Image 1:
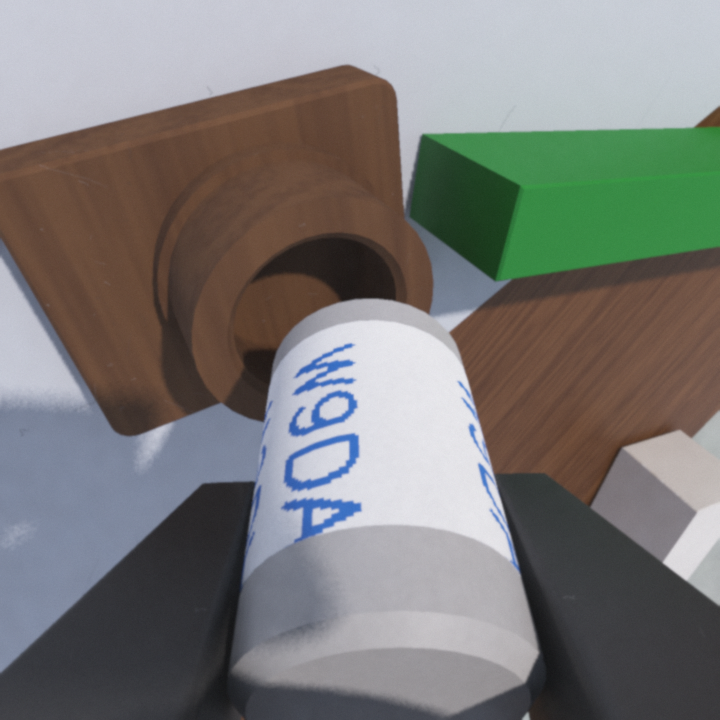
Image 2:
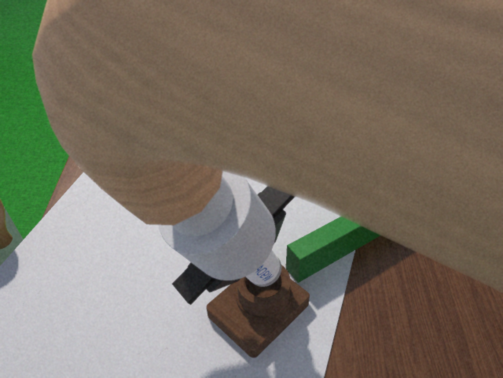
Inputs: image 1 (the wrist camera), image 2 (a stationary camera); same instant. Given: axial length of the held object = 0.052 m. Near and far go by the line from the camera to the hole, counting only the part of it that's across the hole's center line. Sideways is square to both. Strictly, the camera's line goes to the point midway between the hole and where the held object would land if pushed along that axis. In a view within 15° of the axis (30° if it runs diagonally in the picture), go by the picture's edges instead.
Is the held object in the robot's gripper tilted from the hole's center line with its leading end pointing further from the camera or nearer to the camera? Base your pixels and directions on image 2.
further
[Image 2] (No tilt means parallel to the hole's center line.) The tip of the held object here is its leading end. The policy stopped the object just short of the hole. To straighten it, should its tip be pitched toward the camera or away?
Its tip should be pitched toward the camera.
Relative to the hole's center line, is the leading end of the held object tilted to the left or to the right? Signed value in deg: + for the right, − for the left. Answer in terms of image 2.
18
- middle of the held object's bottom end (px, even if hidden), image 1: [366, 371]
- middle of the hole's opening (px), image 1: [322, 323]
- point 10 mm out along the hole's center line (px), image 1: [345, 352]
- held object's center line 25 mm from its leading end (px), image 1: [374, 490]
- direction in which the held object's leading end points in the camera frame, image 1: [-0.03, -0.62, 0.79]
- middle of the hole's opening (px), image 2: [263, 280]
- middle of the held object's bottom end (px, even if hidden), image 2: [265, 269]
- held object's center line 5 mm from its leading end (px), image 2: [263, 267]
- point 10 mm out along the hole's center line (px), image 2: [263, 274]
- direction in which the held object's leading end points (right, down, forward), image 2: [0.34, 0.45, 0.83]
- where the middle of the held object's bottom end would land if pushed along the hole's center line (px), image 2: [265, 280]
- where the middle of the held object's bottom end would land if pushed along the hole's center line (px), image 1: [329, 323]
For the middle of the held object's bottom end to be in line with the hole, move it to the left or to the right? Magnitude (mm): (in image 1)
1.0 mm left
